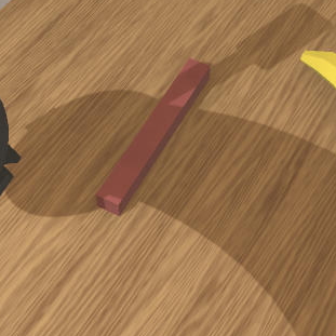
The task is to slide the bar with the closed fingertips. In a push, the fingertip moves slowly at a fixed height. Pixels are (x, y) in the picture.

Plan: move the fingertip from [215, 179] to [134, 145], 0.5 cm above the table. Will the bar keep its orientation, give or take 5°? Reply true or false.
false
